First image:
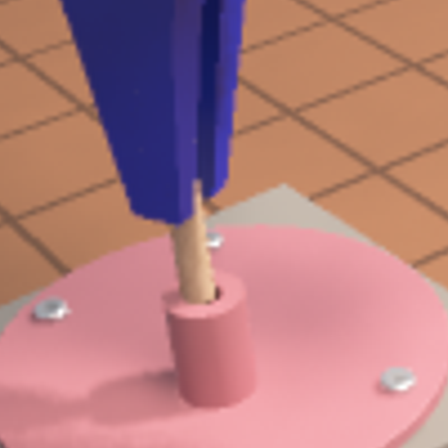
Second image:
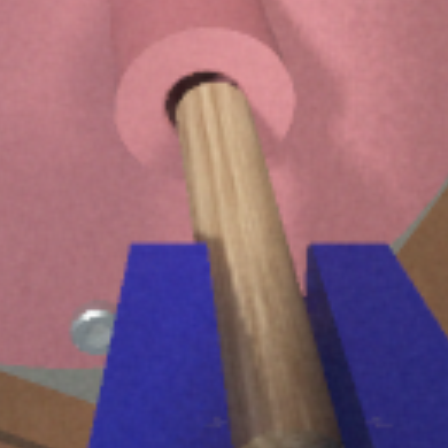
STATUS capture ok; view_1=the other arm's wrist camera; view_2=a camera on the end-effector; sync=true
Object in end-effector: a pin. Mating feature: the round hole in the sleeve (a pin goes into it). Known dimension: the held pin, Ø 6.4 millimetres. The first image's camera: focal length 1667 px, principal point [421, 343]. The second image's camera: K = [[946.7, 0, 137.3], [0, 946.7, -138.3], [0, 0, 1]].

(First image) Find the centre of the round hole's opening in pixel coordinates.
[203, 293]
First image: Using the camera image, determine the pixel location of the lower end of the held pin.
[198, 294]
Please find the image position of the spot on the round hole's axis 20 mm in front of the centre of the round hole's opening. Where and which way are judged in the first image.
[188, 200]
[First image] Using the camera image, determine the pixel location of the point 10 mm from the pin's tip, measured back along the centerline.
[190, 248]
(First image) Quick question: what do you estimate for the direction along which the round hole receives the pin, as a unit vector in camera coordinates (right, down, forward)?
[0.06, 0.81, 0.59]
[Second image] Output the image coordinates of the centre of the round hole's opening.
[204, 107]
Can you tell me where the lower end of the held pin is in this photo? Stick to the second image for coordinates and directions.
[213, 114]
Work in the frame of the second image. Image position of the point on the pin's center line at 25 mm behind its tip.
[265, 361]
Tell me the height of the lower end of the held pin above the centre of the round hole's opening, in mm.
0.2 mm
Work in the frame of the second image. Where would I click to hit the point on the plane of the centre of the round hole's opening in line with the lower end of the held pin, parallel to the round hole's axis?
[213, 113]
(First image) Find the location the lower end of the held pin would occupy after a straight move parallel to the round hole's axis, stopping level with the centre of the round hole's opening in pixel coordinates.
[198, 295]
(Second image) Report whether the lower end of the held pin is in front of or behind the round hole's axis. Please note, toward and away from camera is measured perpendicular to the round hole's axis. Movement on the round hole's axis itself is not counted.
Behind
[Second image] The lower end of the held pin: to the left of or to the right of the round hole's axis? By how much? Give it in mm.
Right, 0.6 mm
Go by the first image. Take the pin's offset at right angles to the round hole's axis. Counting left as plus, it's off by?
0.9 mm
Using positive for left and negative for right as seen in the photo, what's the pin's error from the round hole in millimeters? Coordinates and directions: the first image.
+0.9 mm
